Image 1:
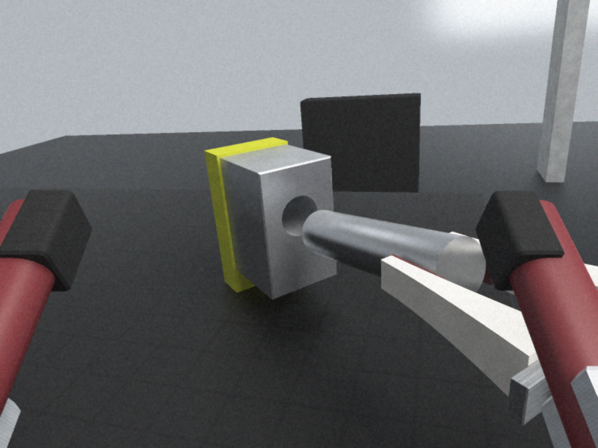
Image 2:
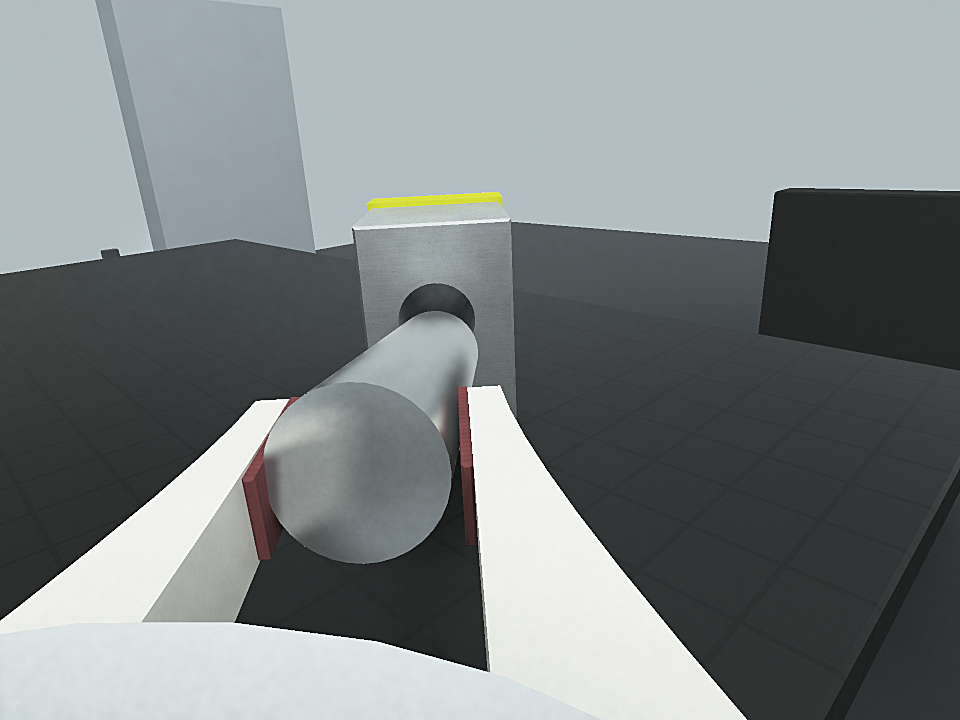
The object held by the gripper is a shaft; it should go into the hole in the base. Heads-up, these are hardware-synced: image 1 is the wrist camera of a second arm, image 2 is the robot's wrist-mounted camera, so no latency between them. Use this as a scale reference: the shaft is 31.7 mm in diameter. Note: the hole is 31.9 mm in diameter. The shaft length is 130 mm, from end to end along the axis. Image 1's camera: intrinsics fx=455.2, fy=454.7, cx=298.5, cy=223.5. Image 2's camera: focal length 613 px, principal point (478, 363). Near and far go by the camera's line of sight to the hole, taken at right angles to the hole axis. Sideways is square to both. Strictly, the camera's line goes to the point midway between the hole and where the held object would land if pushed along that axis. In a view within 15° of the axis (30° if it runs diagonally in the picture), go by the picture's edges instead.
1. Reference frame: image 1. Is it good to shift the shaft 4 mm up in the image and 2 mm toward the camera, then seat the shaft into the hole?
Not yet. Swing the shaft's rear end 6 degrees down in the image and 10 degrees away from the camera, pivoting on its leading end. Then make that move, and slide it straight in.
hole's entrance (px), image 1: (300, 216)
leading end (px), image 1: (321, 232)
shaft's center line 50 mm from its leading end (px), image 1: (361, 243)
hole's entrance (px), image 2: (436, 320)
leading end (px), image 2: (435, 353)
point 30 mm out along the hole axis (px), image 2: (435, 343)
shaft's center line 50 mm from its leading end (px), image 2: (418, 379)
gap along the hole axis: 29 mm
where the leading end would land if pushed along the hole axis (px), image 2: (437, 330)
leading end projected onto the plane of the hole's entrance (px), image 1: (300, 221)
